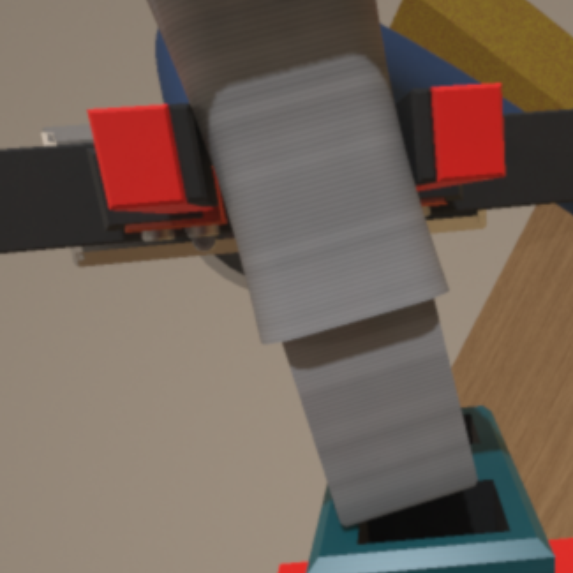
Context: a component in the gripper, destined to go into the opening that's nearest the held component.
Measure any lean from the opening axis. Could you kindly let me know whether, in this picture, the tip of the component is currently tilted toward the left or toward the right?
The tip is tilted toward the right.

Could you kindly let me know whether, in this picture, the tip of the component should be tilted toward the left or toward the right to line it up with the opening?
The tip should be tilted toward the left.

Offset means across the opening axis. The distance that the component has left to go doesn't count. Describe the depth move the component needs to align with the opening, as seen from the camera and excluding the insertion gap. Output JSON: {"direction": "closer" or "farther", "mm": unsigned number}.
{"direction": "closer", "mm": 5}

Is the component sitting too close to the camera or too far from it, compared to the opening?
Too far

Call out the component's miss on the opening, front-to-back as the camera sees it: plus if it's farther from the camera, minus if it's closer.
+5 mm

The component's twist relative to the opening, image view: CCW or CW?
CCW

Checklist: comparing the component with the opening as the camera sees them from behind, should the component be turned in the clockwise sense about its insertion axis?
Yes

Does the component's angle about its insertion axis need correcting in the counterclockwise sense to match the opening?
No.

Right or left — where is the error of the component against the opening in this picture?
Left

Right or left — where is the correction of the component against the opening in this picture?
Right

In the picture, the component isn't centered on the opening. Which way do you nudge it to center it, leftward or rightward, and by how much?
Rightward, 4 mm
